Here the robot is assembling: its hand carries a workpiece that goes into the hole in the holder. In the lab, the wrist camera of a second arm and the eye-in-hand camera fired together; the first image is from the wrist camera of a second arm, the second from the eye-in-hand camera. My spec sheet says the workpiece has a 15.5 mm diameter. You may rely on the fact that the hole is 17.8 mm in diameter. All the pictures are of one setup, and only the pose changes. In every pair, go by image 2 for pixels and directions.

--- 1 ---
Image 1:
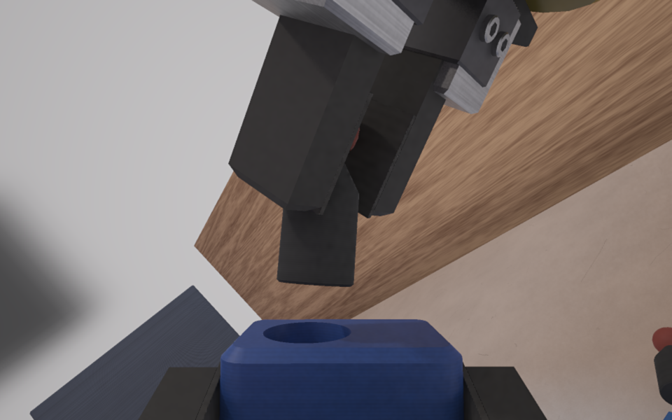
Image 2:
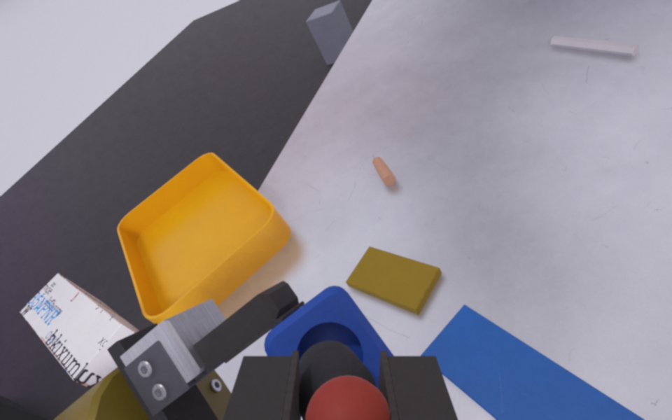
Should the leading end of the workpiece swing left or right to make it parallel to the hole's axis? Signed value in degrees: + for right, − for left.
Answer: 6

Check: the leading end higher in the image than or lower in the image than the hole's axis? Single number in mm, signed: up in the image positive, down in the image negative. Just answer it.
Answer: -2
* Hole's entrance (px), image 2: [329, 356]
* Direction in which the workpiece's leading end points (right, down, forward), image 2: [-0.11, 0.17, 0.98]

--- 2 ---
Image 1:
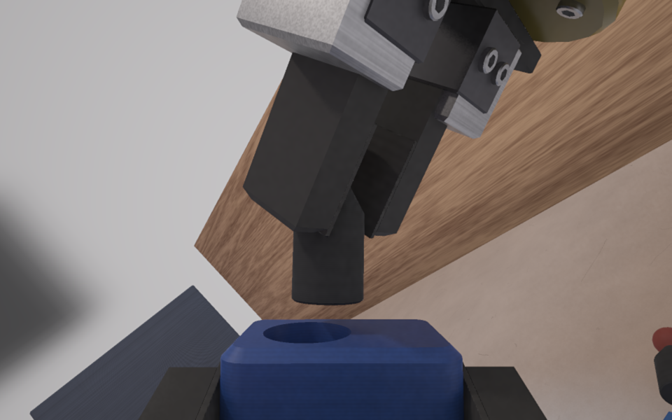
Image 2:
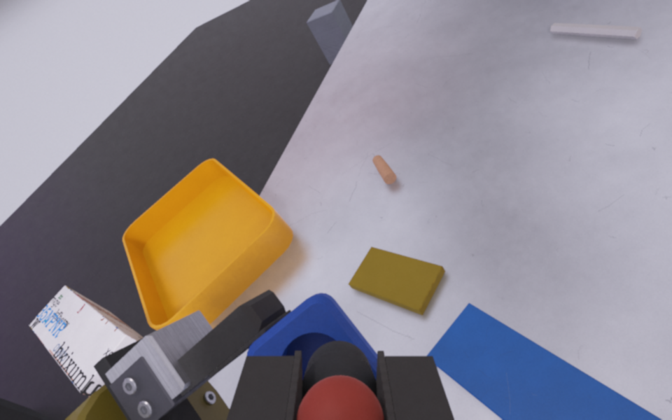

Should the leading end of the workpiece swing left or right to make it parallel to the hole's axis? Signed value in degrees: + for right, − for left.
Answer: 2
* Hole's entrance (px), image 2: [314, 368]
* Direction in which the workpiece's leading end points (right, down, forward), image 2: [0.00, 0.18, 0.98]
